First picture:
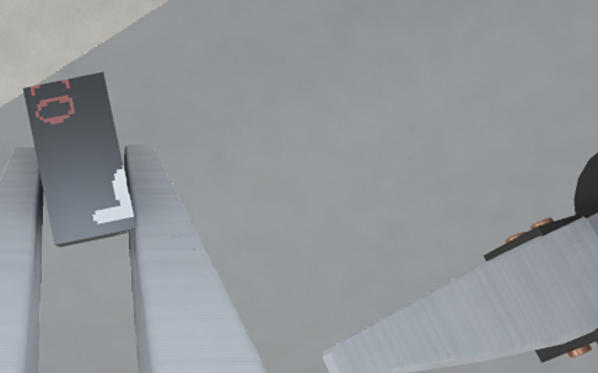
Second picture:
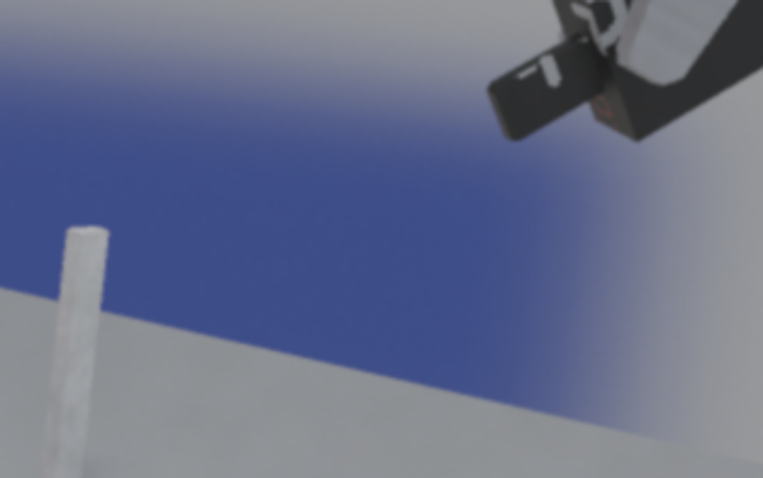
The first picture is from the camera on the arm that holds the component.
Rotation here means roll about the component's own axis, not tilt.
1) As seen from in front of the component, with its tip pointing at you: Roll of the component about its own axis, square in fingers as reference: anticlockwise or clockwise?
Clockwise
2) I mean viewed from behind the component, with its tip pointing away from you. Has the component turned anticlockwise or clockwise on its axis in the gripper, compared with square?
Anticlockwise
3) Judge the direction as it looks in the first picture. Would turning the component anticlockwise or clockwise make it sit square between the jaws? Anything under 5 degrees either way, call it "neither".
Clockwise
